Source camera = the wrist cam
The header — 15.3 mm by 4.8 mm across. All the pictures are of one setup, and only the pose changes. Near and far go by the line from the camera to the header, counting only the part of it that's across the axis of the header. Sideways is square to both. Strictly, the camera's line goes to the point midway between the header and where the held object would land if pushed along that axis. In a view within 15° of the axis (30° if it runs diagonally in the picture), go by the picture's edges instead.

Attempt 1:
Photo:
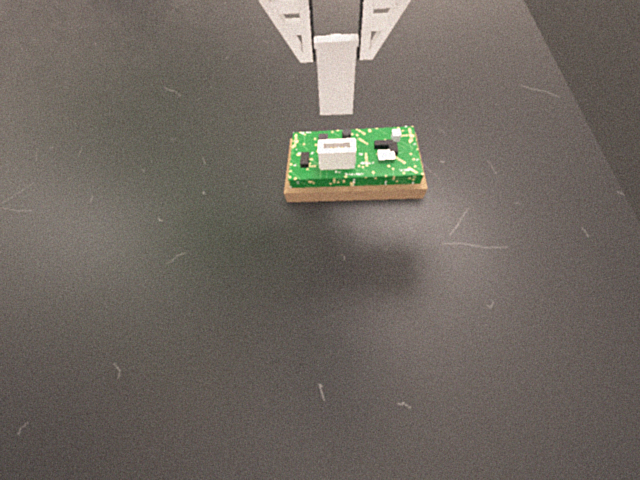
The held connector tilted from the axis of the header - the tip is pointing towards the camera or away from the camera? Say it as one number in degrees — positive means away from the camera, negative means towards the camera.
-2

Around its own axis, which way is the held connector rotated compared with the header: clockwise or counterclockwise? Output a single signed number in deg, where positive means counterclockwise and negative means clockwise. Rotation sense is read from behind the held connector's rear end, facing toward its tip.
1

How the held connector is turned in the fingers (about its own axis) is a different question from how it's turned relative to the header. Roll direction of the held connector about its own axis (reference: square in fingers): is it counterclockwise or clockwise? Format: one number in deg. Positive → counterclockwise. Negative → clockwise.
1
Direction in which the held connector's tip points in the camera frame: [0.06, 0.50, 0.87]

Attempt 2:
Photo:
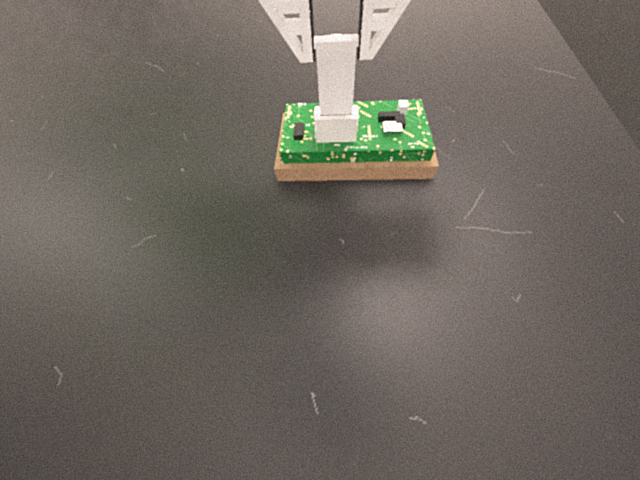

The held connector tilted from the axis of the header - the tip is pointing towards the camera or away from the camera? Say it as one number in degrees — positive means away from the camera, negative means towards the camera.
0

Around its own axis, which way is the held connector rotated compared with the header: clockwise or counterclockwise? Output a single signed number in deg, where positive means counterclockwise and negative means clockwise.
0

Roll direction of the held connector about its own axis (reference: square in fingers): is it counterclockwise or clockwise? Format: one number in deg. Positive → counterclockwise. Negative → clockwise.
0
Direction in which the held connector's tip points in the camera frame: [0.06, 0.50, 0.87]

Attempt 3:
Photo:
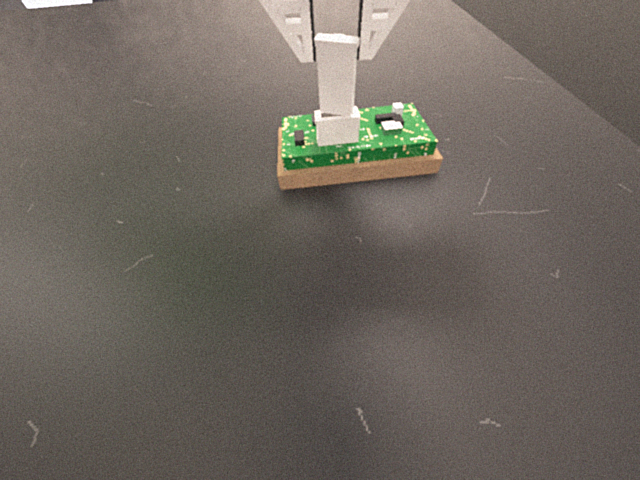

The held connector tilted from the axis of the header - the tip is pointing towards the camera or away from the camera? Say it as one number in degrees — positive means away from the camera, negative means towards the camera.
8

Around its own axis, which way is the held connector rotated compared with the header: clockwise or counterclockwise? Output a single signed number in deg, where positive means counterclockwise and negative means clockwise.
-23

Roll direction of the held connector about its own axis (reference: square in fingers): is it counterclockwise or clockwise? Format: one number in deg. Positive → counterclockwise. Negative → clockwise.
-16
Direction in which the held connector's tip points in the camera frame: [0.06, 0.50, 0.87]

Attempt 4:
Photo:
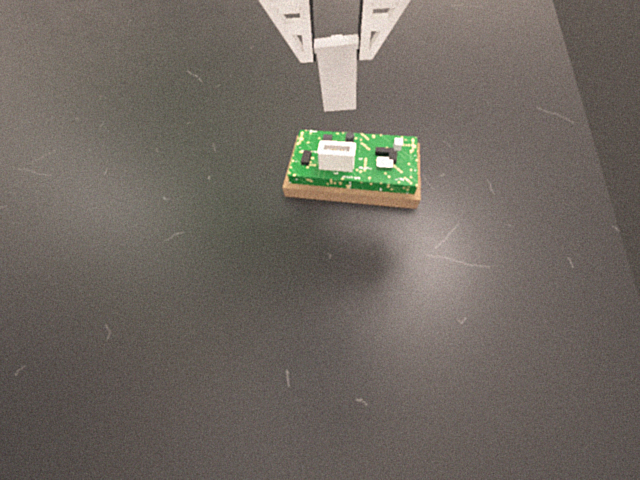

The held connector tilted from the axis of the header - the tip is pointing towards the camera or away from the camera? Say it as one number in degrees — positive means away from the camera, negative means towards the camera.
7

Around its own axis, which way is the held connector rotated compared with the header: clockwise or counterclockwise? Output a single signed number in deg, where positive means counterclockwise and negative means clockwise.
6

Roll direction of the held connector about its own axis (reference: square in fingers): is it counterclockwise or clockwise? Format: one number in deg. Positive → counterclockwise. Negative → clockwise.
-1
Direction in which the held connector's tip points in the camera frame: [0.12, 0.35, 0.93]

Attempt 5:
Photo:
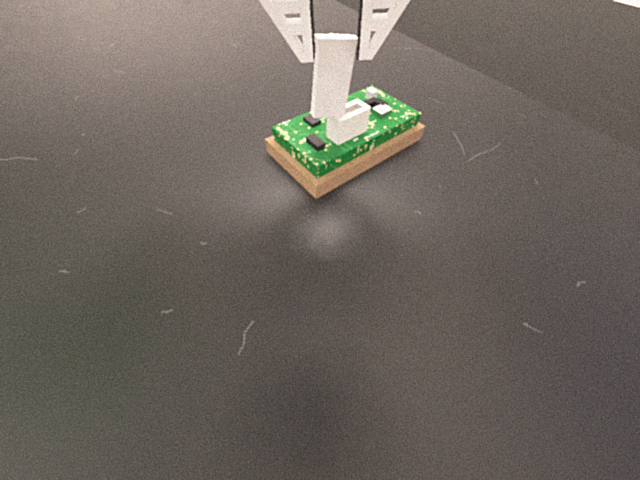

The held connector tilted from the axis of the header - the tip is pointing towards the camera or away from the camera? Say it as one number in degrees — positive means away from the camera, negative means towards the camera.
-5

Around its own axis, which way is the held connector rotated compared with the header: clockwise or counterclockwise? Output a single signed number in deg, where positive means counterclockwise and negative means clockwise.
-20

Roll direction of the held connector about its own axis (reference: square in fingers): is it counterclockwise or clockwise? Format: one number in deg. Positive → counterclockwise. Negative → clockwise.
21
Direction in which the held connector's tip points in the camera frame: [-0.10, 0.61, 0.79]

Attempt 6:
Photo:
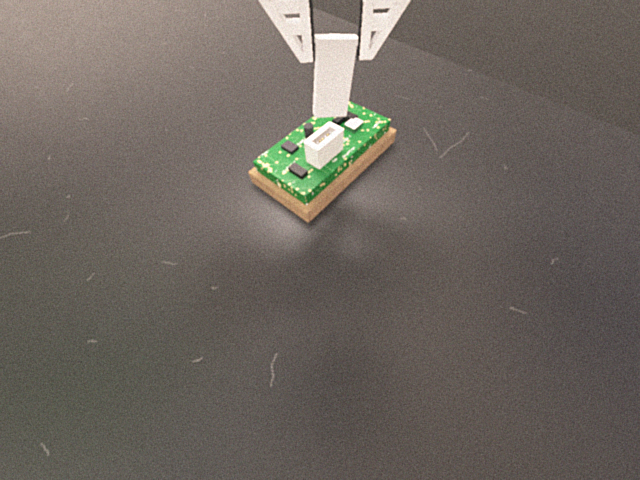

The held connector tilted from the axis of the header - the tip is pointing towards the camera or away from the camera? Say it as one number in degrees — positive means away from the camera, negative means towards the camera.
-7

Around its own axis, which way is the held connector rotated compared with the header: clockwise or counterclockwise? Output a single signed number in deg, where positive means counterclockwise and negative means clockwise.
-36

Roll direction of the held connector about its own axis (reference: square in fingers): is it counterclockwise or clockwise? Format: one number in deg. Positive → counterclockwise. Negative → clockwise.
14
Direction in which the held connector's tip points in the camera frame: [-0.06, 0.60, 0.80]

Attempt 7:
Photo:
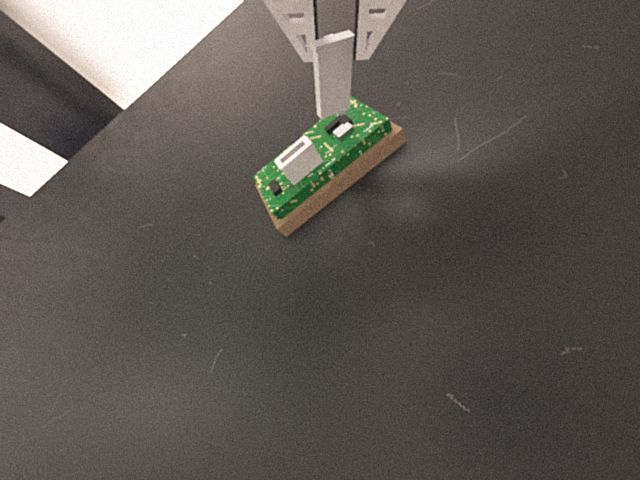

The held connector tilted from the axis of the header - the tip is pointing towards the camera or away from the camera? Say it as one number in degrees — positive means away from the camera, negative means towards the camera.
10

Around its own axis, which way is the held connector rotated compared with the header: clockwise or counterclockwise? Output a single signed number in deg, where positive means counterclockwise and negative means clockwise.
-2

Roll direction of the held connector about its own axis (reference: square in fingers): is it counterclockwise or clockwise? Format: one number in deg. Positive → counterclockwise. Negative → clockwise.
28
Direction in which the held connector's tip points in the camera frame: [0.06, 0.50, 0.87]
